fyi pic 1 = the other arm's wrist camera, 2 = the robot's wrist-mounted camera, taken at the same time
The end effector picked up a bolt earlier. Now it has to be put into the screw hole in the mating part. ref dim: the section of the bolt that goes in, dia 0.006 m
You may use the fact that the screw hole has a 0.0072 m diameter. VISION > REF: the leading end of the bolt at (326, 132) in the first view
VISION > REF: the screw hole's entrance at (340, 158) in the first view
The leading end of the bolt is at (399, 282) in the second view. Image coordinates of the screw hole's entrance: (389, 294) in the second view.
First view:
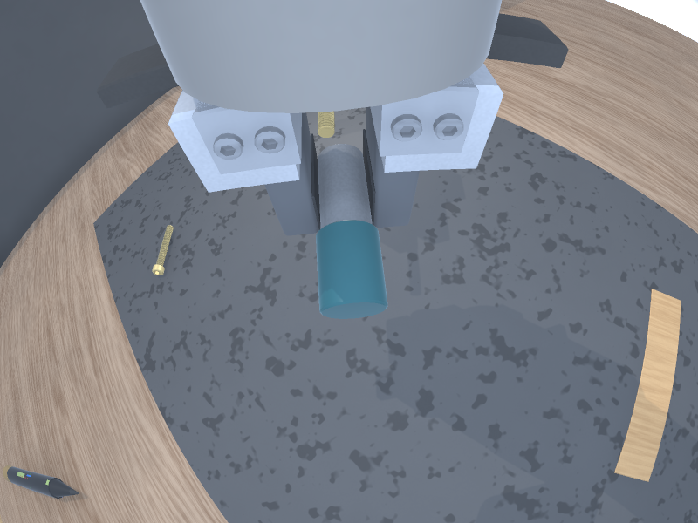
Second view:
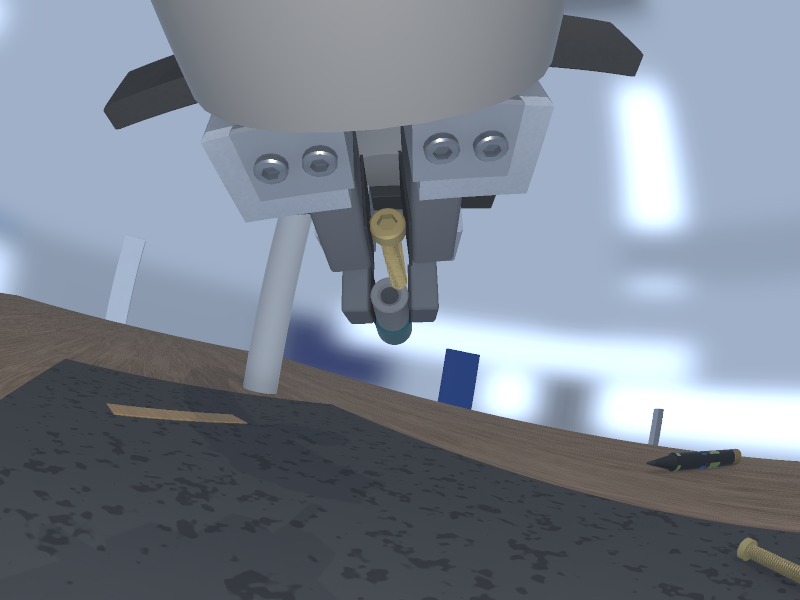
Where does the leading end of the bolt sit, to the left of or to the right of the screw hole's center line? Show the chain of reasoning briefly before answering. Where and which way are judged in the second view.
Leading end at (399, 282), screw hole at (389, 294)
Gap along the axis ≈ 12.2 mm
Pushed straight in, it lands at (399, 293)
Its miss has a component of 10.5 px to the right
Scale that way ≈ 2.59 px/mm
Offset = 10.5 / 2.59 = 4.1 mm
Answer: right
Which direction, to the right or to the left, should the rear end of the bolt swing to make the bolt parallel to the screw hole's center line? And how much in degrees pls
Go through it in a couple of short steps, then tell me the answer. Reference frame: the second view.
Leading end at (399, 282)
30 mm back along its center line: (391, 244)
If it were straight, that would be at (395, 243)
The difference has a component of 4.5 px to the left
At about 3.52 px/mm, that's 4.5 / 3.52 = 1.3 mm
Its rear end leans asin(1.3 / 30) = 2° that way, so its leading end points to the right
Answer: 2° right
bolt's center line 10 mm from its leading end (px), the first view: (326, 113)
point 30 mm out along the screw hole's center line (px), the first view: (335, 99)
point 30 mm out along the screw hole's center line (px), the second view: (384, 261)
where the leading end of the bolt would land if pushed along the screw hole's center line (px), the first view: (327, 159)
